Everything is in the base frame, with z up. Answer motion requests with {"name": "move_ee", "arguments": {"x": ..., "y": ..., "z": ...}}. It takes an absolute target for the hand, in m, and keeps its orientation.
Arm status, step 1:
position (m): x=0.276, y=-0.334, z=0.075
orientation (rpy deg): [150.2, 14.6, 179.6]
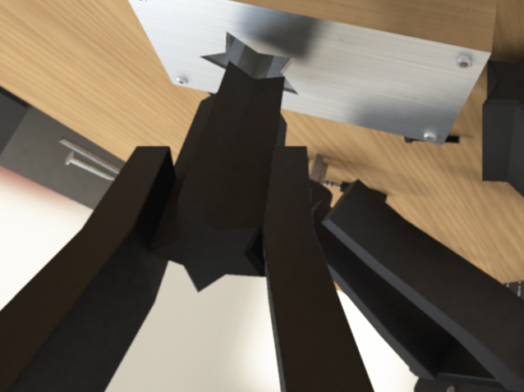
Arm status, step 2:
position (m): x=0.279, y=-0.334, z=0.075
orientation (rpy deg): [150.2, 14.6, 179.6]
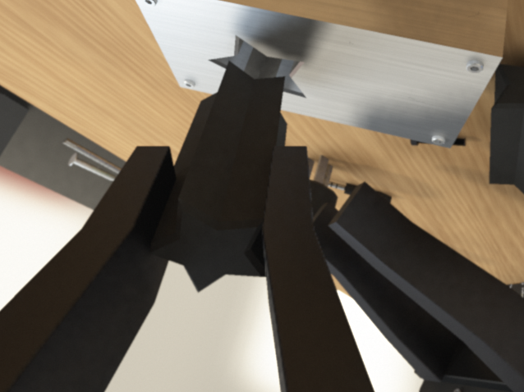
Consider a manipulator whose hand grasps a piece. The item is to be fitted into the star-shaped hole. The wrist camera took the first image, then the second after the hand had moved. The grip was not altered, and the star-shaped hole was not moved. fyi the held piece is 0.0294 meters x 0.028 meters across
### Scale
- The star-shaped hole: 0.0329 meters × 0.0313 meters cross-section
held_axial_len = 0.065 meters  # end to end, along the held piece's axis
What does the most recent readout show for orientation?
[150.2, 14.6, 179.6]

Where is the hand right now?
x=0.279, y=-0.334, z=0.075

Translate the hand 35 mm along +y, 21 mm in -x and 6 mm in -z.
{"name": "move_ee", "arguments": {"x": 0.258, "y": -0.299, "z": 0.069}}

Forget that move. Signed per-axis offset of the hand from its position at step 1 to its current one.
x=0.003, y=0.000, z=0.000
